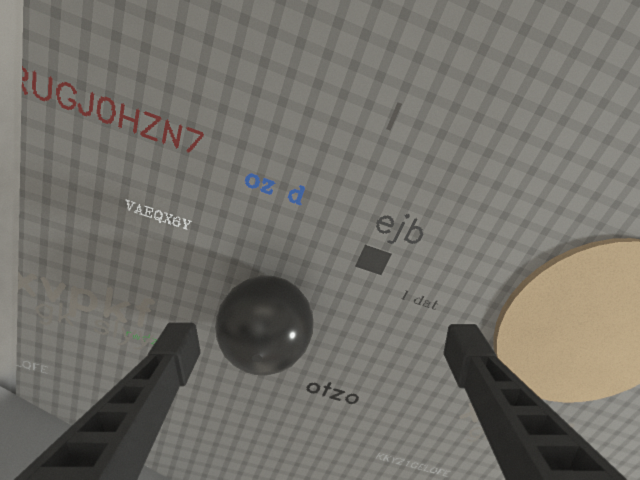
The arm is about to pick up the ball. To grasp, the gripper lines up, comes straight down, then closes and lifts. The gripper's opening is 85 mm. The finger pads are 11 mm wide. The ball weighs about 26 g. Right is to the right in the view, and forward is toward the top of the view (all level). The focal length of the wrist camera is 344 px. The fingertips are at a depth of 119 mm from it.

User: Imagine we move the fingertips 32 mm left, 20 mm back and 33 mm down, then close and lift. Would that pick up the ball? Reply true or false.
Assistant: true

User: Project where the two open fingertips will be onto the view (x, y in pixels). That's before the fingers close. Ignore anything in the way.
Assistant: (158, 326) and (344, 327)

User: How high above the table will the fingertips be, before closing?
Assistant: 22 mm
